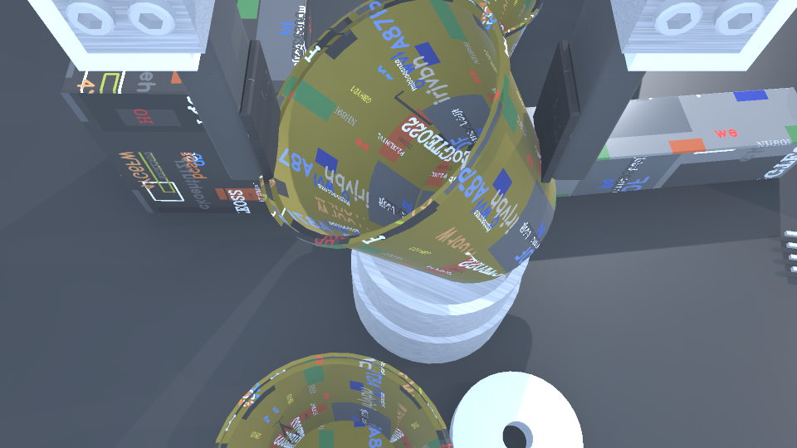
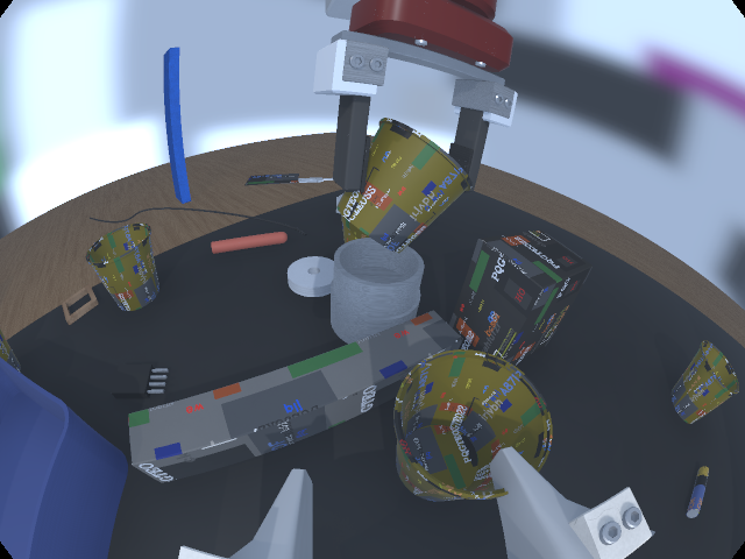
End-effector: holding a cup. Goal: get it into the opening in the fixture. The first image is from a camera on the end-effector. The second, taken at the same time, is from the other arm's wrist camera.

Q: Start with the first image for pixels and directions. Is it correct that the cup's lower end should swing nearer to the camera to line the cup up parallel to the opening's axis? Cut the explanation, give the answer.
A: yes
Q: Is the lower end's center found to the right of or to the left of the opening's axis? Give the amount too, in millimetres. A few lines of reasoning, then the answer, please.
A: Lower end at (479, 207), opening at (443, 230)
Gap along the axis ≈ 19.0 mm
Pushed straight in, it lands at (468, 238)
Its miss has a component of 26.3 px to the right
Scale that way ≈ 3.39 px/mm
Offset = 26.3 / 3.39 = 7.8 mm
=> right, 7.8 mm
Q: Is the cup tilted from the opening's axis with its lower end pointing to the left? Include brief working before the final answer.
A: Lower end at (479, 207)
50 mm back along its center line: (371, 109)
If it were straight, that would be at (520, 83)
The difference has a component of 138.1 px to the left
At about 5.06 px/mm, that's 138.1 / 5.06 = 27.3 mm
Its top leans asin(27.3 / 50) = 33° that way, so its lower end points to the right
=> no
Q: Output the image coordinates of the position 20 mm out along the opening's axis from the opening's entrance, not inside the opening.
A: (451, 197)
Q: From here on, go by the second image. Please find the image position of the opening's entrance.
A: (379, 259)
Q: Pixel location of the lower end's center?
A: (368, 229)
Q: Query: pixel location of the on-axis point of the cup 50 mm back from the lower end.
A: (424, 155)
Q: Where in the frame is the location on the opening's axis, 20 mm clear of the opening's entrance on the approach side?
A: (383, 228)
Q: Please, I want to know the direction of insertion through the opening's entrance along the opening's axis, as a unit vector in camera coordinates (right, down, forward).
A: [-0.09, 0.80, 0.59]
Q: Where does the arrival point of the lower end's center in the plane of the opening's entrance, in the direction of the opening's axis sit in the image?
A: (366, 258)
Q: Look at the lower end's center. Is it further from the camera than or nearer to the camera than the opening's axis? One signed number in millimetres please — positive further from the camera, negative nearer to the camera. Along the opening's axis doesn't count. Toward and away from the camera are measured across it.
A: -1.3
